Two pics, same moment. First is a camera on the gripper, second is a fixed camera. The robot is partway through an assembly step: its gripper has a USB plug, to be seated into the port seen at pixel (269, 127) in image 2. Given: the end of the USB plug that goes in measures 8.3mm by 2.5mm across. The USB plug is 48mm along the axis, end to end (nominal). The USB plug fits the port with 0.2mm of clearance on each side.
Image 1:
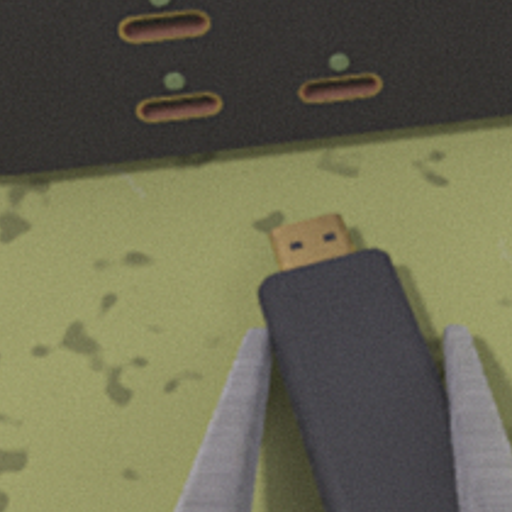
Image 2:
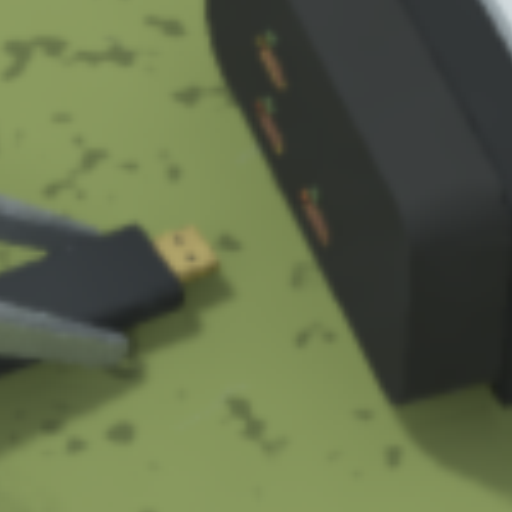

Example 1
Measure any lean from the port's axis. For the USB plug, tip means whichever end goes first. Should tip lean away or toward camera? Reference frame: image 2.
toward
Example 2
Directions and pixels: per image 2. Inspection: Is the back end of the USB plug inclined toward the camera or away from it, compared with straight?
The back end is inclined 7° toward the camera.
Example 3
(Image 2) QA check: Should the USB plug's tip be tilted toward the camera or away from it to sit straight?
The tip should be tilted 7° toward the camera.
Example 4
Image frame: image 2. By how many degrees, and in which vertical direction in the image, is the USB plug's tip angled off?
6° up
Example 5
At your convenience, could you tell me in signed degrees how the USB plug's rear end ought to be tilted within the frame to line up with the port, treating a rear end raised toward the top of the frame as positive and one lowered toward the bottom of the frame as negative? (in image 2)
+6°
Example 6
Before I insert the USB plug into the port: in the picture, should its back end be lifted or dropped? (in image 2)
Lifted
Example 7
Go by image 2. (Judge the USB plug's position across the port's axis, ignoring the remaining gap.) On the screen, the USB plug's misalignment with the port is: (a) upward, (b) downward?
(b) downward
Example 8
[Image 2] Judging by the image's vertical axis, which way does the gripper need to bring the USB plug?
Up
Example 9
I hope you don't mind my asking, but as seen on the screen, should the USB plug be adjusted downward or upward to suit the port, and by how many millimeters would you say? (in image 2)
Upward, 13.6 mm
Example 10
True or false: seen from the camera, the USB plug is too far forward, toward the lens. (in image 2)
True
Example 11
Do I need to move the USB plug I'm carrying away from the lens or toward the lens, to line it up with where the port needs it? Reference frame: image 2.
I need to move it away from the lens.
